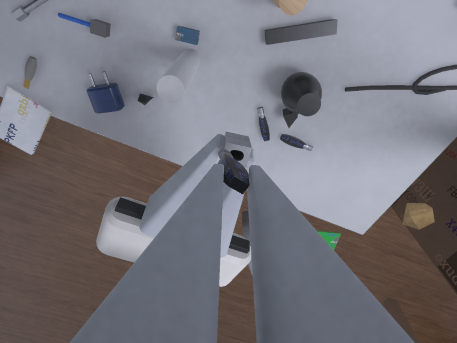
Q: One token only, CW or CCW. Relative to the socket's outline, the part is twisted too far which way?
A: CW
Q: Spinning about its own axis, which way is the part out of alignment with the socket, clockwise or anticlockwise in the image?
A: It's out clockwise.
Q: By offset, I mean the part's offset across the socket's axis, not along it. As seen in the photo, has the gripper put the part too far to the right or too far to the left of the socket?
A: It has put it too far to the left.
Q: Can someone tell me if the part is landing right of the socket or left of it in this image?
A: It's landing left of it.
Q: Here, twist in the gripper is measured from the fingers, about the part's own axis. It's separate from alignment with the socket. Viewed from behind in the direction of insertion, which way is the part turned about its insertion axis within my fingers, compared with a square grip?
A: Clockwise
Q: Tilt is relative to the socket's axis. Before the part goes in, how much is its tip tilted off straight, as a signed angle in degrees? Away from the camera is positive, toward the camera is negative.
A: +5°
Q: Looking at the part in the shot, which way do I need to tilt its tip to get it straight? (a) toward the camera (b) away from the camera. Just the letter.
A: a
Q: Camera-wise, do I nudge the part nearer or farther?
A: farther
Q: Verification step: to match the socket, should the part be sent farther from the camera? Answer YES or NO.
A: YES
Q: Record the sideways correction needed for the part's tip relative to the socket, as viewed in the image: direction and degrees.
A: Right, 7°
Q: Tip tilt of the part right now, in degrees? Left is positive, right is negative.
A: +7°
